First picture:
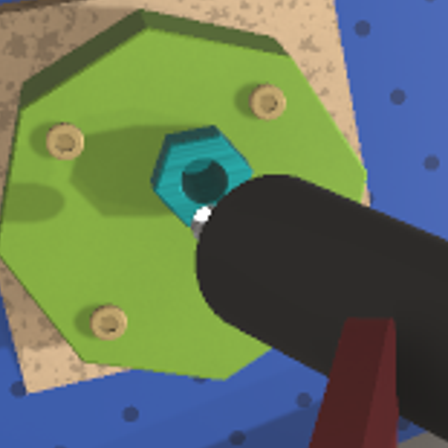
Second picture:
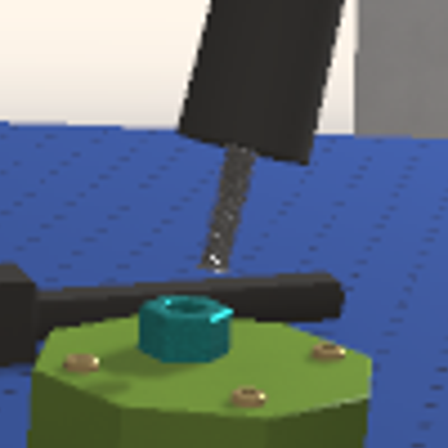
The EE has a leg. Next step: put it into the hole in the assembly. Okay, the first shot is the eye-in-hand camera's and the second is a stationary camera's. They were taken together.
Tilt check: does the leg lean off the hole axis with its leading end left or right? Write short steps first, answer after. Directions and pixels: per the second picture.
Leading end at (212, 271)
30 mm back along its center line: (255, 94)
If it were straight, that would be at (226, 92)
The difference has a component of 29.7 px right
At about 6.26 px/mm, that's 29.7 / 6.26 = 4.7 mm
Its rear end leans asin(4.7 / 30) = 9° that way, so its leading end points left
Final answer: left

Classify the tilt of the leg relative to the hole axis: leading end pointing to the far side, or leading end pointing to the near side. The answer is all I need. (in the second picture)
near side

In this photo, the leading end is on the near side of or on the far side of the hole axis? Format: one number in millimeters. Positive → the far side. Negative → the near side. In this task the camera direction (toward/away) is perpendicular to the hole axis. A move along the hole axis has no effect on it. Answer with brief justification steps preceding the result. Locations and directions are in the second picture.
The second picture: leading end at (212, 271), hole at (186, 306)
The first picture: leading end at (209, 224), hole at (203, 182)
Let g be the gap along the axis, d the offset away from the second picture's camera, and s the offset to the right in the second picture
s ≈ 3.8 mm
In the second picture it looks 6.1 mm out along the axis: 0.96 g + 0.28 d = 6.1
In the first picture it looks -1.6 mm across the axis (right is positive): 0.96 d + 0.28 s = -1.6
Solving: g = 7.2 mm, d = -2.8 mm
Final answer: -2.8
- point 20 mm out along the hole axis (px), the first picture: (217, 215)
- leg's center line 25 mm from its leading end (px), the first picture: (286, 261)
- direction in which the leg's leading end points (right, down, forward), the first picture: [-0.60, -0.20, 0.77]
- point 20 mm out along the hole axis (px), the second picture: (195, 189)
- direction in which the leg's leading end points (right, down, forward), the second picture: [-0.22, 0.97, -0.07]
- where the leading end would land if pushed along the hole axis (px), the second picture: (209, 312)
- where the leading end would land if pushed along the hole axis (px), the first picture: (204, 212)
